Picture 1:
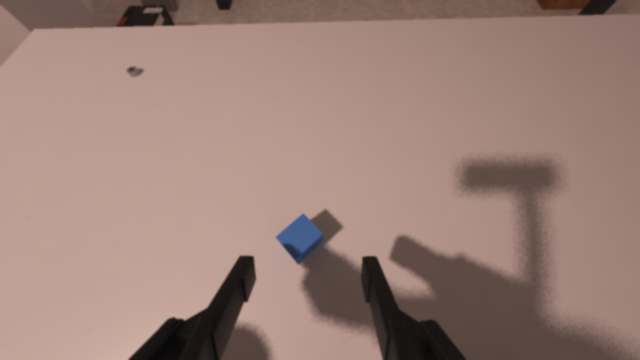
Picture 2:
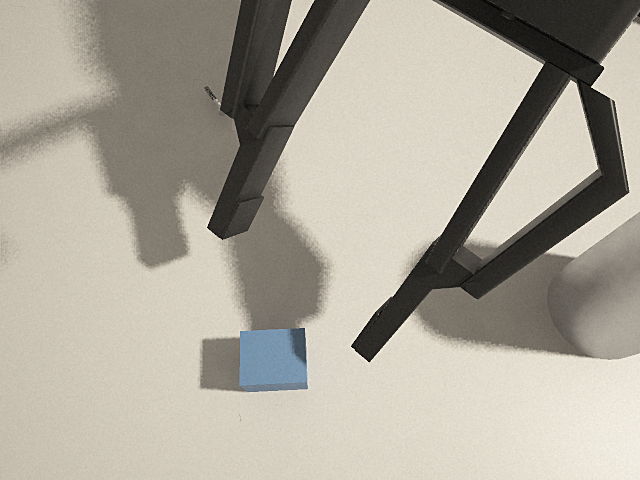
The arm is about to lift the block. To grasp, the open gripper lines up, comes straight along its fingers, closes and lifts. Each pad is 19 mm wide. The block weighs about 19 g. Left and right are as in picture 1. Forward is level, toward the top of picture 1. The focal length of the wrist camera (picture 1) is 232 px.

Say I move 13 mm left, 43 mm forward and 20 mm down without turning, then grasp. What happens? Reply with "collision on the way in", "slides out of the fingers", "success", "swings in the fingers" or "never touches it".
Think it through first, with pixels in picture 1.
Open fingertips: (252, 215) and (337, 215)
Their height above the table: 31 mm
Way in: clear.
The fingers overlap it by 6 mm from their tips.
They meet a corner or a slope.
That's too steep for friction to hold.
Answer: slides out of the fingers

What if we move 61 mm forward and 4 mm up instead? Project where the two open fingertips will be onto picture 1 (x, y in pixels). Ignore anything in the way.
(263, 183) and (355, 183)

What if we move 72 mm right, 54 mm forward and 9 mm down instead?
(355, 197) and (443, 197)

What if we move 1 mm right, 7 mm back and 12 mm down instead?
(259, 280) and (361, 281)

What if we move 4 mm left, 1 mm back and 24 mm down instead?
(257, 272) and (351, 273)

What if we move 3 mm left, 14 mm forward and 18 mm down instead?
(260, 250) and (352, 251)

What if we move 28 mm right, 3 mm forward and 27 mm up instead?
(291, 257) and (416, 257)

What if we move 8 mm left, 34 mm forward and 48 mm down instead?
(264, 234) and (341, 235)
